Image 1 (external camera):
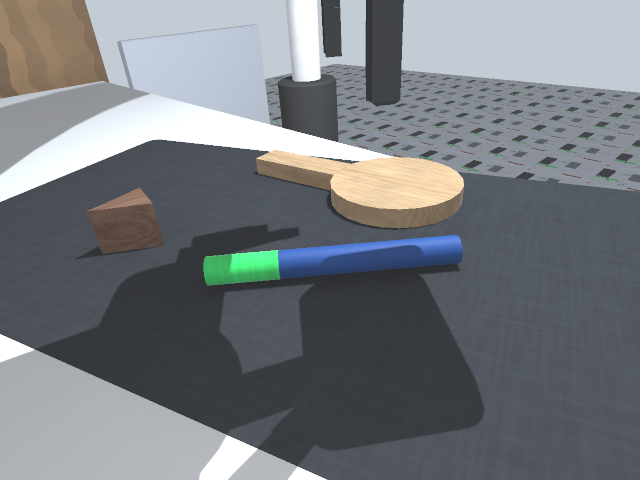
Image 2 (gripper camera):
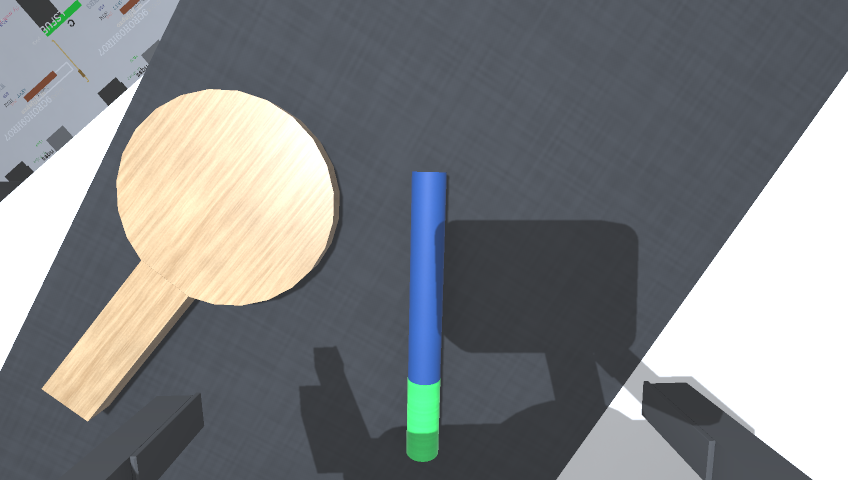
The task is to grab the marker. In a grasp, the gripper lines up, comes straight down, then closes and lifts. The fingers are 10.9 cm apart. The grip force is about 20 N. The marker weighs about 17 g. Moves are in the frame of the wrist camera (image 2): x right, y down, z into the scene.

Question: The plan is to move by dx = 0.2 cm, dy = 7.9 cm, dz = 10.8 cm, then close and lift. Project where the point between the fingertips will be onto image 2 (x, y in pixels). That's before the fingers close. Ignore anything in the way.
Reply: [427, 475]

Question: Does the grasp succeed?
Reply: No
